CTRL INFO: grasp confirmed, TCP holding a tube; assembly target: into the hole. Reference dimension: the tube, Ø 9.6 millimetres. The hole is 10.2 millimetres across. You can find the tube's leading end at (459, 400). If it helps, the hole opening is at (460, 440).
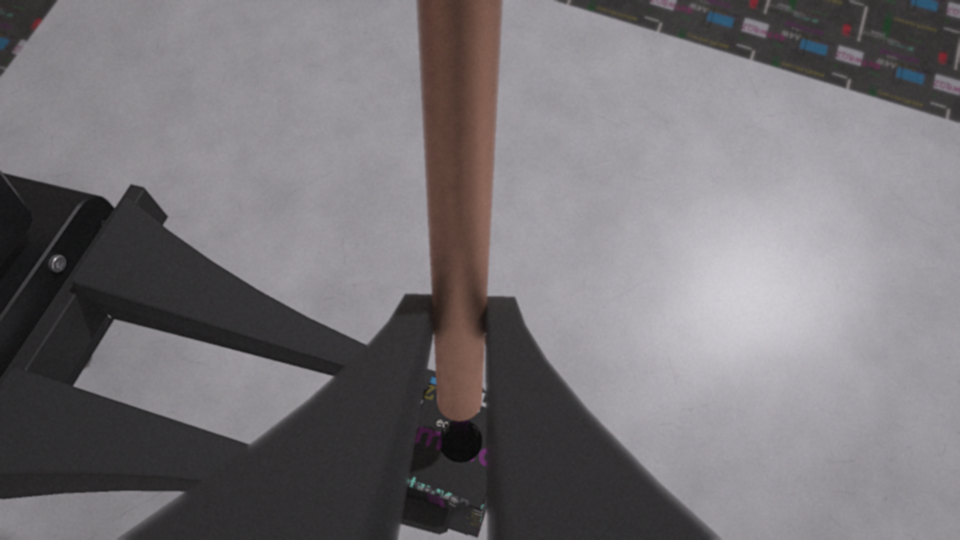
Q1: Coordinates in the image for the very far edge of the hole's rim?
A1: (460, 419)

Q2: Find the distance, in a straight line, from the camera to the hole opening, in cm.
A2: 17.3 cm

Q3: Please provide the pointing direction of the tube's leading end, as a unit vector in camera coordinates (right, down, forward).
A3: [-0.02, 0.61, 0.79]

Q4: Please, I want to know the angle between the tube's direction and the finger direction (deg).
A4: 52°

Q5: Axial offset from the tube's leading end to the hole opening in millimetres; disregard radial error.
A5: Hard to tell when looking along the axis: about 12 to 30 mm. A look from the side would help.

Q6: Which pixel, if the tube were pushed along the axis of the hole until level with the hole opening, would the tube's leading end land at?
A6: (459, 423)

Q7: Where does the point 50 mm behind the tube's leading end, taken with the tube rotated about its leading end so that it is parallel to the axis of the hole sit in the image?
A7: (459, 299)

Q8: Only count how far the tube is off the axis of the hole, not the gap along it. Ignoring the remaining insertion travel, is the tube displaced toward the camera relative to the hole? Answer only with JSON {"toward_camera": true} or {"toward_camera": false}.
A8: {"toward_camera": false}

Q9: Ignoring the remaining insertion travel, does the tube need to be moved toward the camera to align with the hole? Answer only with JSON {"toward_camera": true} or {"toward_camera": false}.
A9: {"toward_camera": true}

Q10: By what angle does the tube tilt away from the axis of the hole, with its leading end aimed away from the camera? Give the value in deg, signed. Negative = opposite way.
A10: -10

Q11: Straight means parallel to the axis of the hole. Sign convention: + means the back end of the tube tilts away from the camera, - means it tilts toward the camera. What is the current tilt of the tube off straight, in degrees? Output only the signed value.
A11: +10
